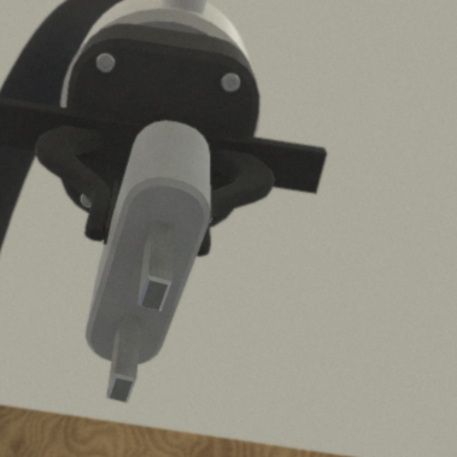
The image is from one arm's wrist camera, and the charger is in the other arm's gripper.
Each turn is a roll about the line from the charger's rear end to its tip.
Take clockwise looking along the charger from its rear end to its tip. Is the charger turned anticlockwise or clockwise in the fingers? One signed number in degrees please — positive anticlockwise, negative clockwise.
7

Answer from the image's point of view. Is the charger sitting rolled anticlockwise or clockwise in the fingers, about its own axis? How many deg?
7 deg clockwise

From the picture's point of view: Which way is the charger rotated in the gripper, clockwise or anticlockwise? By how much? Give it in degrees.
7 deg clockwise

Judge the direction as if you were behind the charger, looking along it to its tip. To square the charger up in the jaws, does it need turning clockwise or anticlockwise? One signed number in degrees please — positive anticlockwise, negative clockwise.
-7
